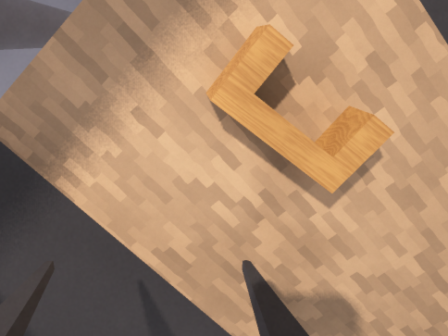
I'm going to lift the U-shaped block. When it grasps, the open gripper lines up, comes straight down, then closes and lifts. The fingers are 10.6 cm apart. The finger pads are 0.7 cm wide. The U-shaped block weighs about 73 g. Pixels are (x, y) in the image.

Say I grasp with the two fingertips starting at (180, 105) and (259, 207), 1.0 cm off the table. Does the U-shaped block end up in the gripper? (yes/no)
no
